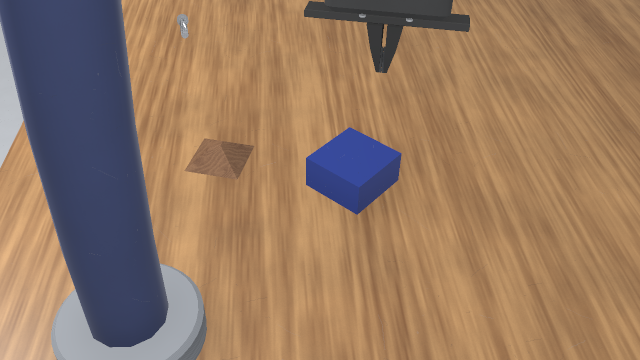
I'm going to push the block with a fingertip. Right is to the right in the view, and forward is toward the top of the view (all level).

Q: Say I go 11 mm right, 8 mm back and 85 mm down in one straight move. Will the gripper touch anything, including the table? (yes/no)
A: yes
